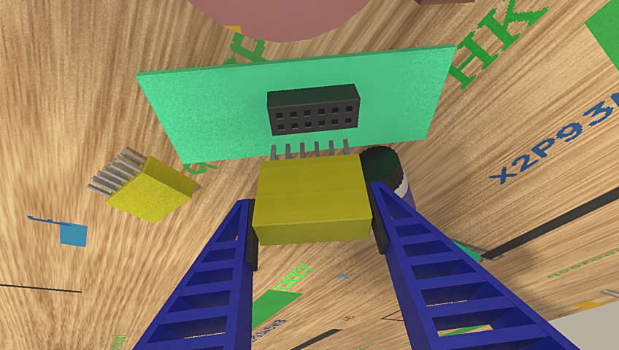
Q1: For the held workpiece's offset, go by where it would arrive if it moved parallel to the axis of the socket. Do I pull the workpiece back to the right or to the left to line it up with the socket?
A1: right
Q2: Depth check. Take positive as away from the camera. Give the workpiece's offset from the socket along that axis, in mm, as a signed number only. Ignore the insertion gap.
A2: +6.2
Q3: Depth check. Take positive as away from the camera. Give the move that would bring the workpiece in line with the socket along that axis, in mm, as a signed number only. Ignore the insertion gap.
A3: -6.2
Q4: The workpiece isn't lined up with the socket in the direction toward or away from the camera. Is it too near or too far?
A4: Too far
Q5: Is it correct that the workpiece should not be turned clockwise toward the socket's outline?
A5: No
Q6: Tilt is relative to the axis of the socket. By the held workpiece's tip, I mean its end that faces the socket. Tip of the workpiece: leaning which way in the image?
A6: Right
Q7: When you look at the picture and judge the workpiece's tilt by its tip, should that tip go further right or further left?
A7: The tip should go further left.
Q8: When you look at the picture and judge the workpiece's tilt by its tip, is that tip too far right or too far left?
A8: The tip is too far right.
